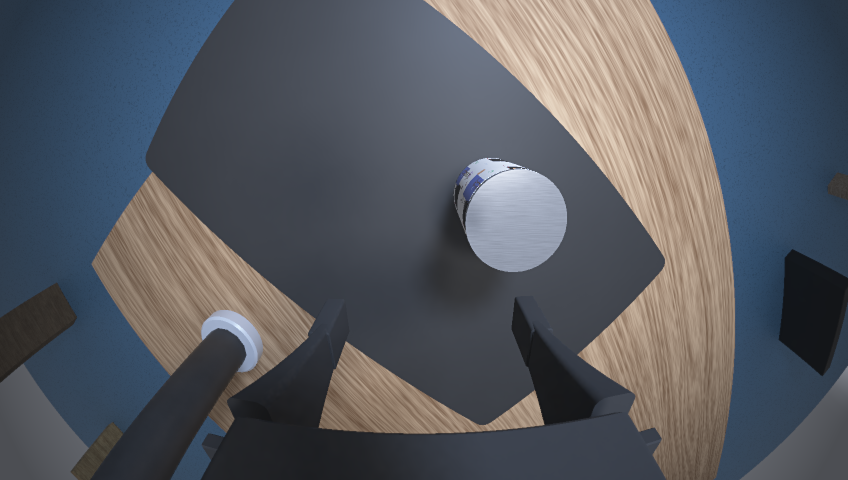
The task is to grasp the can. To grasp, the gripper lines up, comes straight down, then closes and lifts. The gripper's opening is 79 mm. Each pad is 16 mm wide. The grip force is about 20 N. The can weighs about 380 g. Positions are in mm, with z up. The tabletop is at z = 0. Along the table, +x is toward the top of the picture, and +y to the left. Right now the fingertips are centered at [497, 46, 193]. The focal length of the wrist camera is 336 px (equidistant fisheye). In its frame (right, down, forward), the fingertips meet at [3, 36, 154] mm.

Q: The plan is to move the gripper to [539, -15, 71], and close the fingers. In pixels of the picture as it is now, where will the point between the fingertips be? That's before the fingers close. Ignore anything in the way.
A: [506, 186]

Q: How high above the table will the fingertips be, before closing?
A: 71 mm

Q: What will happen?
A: It's held firmly, and lifts cleanly.

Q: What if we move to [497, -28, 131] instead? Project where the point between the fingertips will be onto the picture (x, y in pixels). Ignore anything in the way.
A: [541, 265]

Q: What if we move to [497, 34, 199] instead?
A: [457, 323]

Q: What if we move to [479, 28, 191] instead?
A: [466, 344]

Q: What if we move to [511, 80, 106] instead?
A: [380, 233]
